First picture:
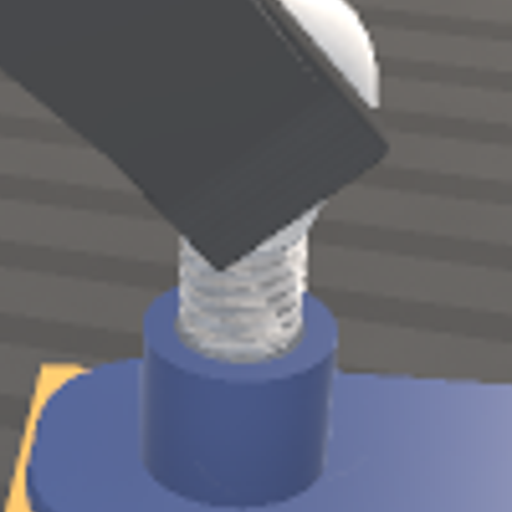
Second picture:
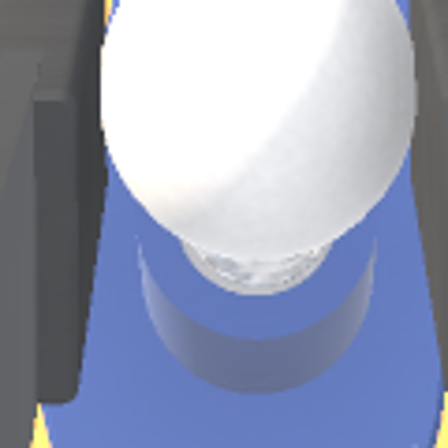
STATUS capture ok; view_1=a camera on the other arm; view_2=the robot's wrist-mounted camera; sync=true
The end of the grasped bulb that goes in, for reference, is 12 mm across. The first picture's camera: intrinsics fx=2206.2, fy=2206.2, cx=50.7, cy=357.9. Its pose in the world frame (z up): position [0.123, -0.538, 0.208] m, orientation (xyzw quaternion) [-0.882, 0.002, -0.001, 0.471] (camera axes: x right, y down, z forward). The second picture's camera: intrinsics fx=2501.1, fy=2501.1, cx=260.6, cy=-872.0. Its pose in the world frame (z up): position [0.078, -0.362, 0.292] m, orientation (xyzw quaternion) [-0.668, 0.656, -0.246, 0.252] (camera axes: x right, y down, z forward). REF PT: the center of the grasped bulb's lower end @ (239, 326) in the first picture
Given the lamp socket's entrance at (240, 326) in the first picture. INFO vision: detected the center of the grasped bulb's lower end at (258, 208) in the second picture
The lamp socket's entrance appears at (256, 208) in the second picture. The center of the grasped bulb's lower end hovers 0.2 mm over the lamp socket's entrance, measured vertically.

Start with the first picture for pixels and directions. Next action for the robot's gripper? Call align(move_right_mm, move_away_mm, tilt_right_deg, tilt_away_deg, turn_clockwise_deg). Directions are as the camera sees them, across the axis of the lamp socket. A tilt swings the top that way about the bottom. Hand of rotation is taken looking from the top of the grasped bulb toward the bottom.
align(0.0, 0.2, 0, 0, 0)
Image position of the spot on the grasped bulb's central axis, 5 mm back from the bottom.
(242, 282)
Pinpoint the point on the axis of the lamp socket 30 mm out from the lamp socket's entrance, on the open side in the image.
(255, 43)
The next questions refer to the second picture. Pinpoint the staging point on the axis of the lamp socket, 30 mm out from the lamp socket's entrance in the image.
(254, 61)
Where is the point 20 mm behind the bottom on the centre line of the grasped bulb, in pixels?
(258, 114)
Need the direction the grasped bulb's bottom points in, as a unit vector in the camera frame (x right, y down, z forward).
[0.00, 0.66, 0.75]
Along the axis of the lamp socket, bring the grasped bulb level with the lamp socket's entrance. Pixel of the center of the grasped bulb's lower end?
(258, 209)
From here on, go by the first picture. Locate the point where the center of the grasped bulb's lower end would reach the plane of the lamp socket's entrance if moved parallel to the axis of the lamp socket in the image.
(239, 327)
